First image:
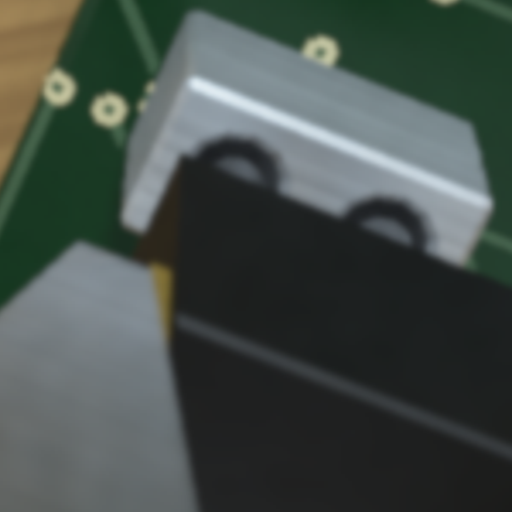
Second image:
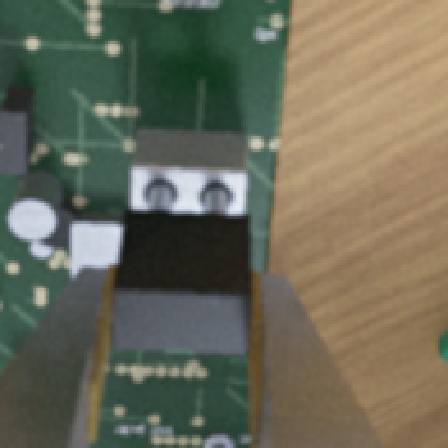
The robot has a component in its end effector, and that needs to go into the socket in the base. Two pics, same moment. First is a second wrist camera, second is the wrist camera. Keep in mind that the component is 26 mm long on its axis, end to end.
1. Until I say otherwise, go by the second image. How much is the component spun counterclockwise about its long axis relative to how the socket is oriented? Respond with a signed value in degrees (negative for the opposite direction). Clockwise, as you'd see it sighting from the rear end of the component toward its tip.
0
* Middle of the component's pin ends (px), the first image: (306, 217)
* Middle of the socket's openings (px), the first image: (307, 216)
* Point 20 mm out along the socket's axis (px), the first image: (322, 407)
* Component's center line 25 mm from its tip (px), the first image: (325, 472)
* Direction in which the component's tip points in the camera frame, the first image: [-0.01, -0.31, 0.95]
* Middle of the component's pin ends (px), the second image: (188, 196)
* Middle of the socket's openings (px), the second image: (188, 195)
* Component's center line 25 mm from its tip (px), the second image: (181, 315)
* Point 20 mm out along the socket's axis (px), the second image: (182, 288)
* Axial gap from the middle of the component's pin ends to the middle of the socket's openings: 0.02 cm
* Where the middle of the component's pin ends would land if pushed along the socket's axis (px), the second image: (188, 195)
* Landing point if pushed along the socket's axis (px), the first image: (306, 216)
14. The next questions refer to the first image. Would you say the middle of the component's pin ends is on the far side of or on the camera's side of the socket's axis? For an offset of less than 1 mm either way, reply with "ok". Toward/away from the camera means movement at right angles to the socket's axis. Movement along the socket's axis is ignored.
ok
